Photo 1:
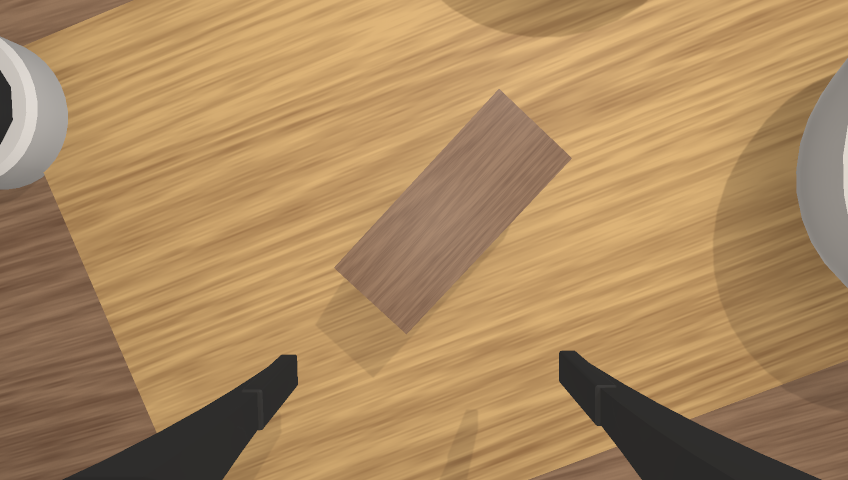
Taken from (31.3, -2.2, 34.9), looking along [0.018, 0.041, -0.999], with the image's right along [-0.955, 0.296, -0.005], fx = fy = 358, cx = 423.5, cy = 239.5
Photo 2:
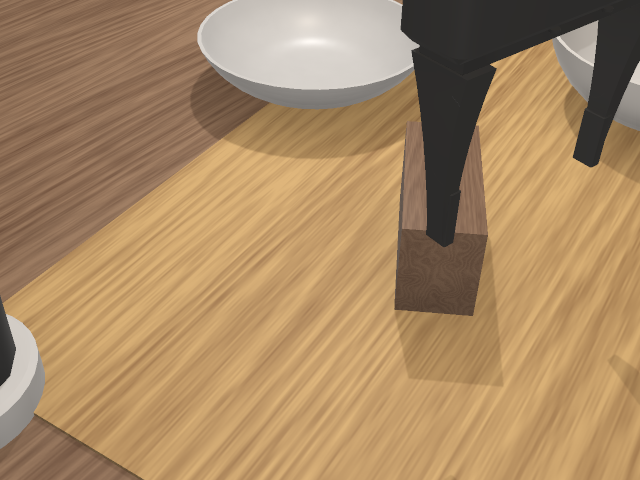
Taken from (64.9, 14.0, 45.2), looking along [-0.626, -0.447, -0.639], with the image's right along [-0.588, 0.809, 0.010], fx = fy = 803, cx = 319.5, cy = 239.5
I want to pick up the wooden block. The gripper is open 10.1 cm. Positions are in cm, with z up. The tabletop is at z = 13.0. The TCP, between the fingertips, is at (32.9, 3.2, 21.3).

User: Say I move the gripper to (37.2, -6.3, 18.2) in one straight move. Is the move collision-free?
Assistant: No

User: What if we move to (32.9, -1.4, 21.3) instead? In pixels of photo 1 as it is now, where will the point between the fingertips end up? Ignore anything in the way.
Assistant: (392, 255)

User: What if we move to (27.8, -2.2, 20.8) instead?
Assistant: (510, 196)

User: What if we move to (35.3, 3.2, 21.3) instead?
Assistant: (367, 386)

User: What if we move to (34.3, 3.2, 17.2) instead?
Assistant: (401, 343)
